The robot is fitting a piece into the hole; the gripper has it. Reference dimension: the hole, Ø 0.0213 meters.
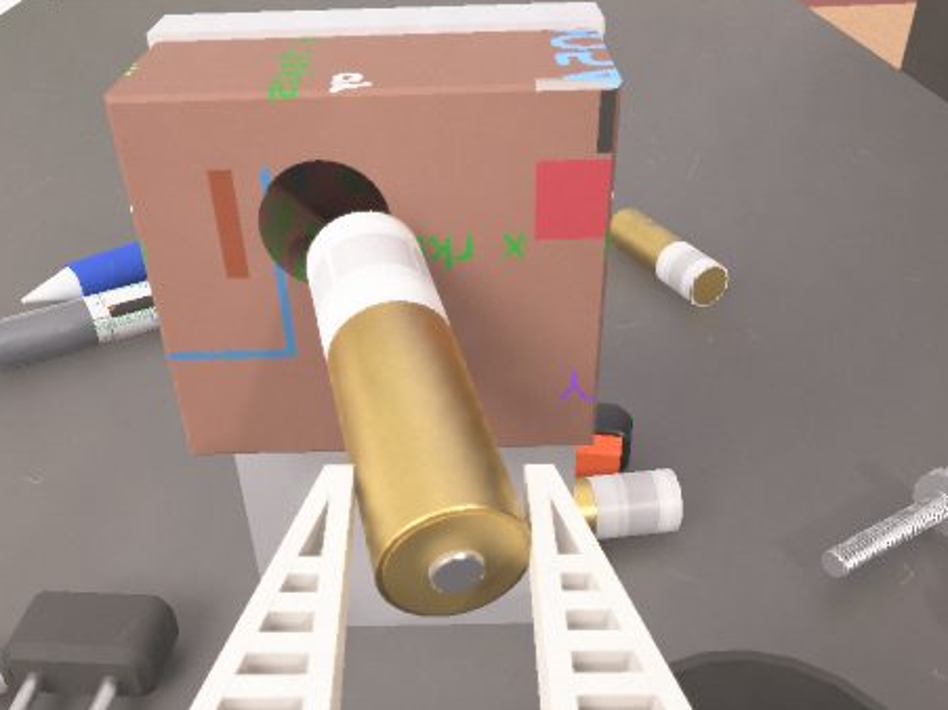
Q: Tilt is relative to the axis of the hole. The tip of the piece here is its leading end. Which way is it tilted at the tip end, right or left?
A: left

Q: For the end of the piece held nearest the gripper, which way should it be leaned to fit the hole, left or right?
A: left

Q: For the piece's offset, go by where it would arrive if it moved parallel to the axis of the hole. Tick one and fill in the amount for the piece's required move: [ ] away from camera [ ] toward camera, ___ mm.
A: Toward camera, 3.0 mm

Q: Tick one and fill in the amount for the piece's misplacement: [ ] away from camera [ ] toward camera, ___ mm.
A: Away from camera, 3.0 mm

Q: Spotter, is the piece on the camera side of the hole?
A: No

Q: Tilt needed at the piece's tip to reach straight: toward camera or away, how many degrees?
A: Away, 2.6°

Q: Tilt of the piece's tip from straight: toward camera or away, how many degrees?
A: Toward, 2.6°

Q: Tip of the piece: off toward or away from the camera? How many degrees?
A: Toward, 2.6°

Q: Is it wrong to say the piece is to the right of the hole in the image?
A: No

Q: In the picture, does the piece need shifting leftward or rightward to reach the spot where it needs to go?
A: It needs shifting leftward.
